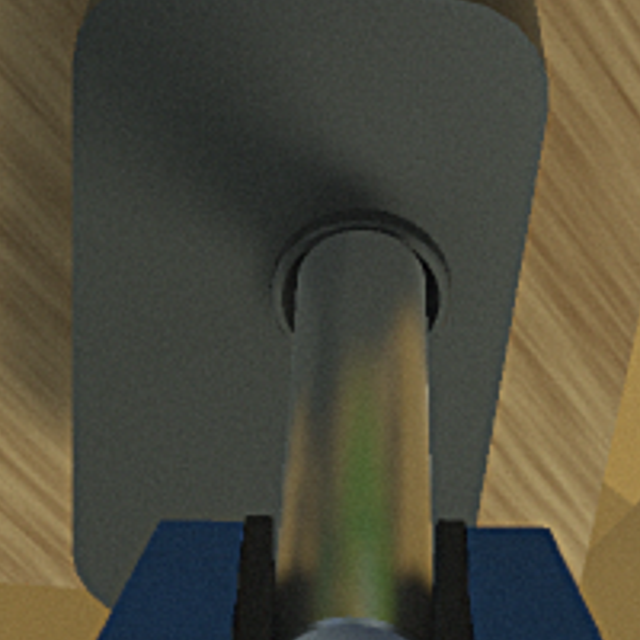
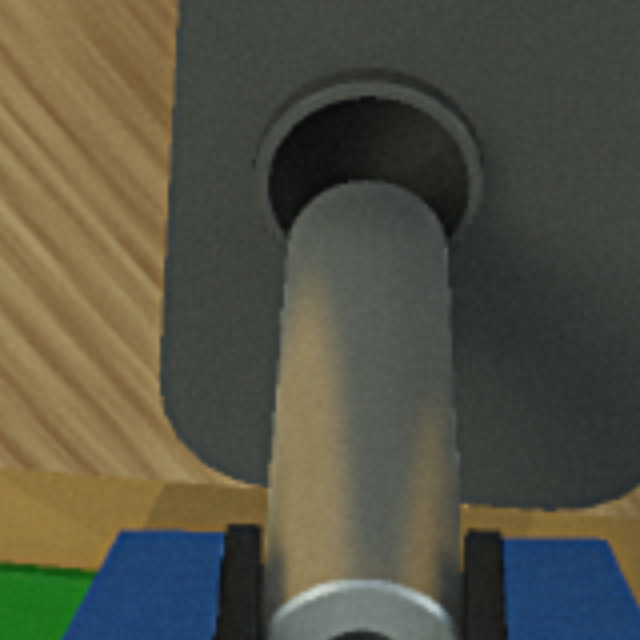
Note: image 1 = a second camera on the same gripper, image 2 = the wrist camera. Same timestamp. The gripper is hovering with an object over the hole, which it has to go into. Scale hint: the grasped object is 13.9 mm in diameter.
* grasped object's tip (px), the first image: x=361, y=283
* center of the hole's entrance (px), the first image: x=360, y=300
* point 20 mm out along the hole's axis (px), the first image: x=358, y=408
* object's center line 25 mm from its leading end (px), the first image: x=357, y=431
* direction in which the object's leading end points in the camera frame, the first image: [0.00, -0.62, 0.79]
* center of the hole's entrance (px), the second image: x=369, y=187
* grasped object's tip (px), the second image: x=367, y=252
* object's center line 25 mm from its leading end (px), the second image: x=365, y=405
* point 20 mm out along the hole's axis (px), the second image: x=366, y=308
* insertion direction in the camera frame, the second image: [0.00, -0.55, 0.84]
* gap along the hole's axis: 3.5 mm
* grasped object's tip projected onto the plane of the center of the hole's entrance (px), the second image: x=367, y=232
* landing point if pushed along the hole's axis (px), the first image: x=361, y=266
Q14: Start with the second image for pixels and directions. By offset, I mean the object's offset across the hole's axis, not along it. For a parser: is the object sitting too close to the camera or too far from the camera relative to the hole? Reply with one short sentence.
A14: It is too far from the camera.
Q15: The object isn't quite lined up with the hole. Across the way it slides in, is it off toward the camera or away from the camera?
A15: away
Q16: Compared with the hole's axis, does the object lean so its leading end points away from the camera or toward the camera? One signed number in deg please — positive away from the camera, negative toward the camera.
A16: 2
